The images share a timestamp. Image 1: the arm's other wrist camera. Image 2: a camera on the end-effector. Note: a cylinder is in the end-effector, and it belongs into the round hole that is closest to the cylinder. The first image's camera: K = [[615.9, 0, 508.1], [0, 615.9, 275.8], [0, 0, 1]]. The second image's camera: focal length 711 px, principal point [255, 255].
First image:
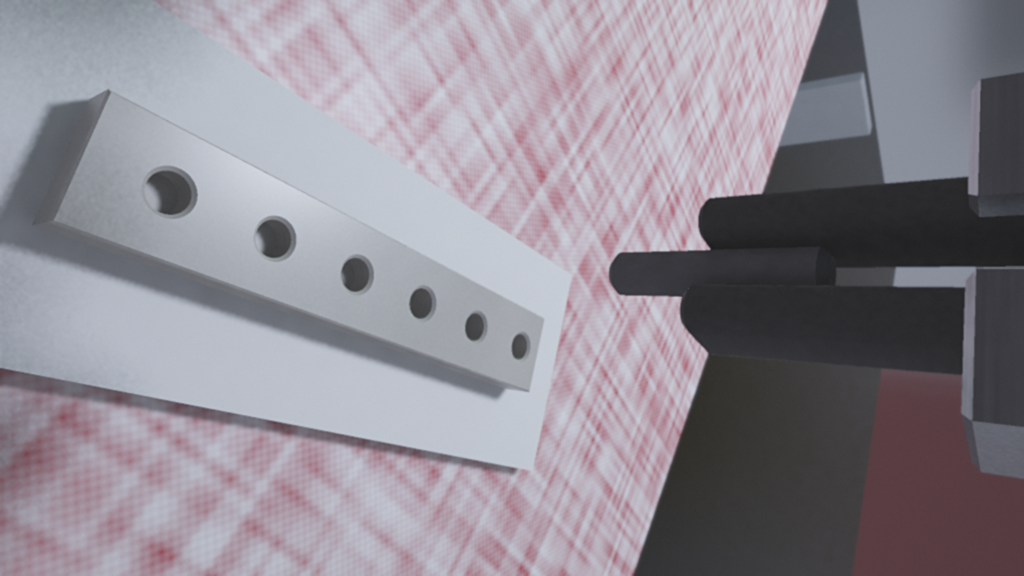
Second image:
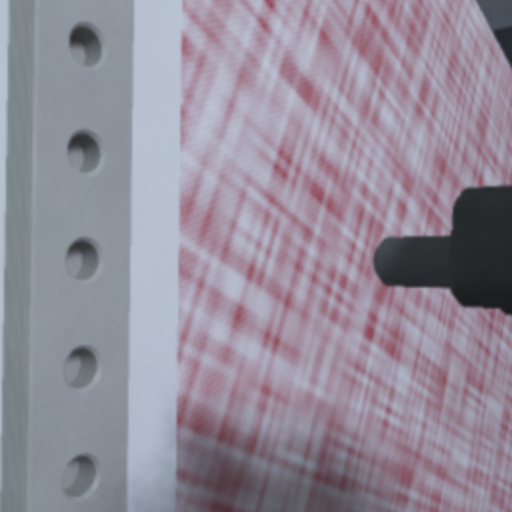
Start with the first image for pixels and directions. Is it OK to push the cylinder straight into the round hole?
Yes. It's lined up and straight, so push it straight in.
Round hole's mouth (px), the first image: [357, 274]
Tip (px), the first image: [615, 273]
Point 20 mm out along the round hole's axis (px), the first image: [406, 274]
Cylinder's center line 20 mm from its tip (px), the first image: [720, 273]
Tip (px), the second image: [381, 261]
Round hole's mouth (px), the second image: [85, 260]
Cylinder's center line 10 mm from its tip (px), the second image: [437, 261]
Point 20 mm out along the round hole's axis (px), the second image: [141, 260]
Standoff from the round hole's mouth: 79 mm
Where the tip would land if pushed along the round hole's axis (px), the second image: [84, 260]
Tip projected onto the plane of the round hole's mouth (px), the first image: [357, 274]
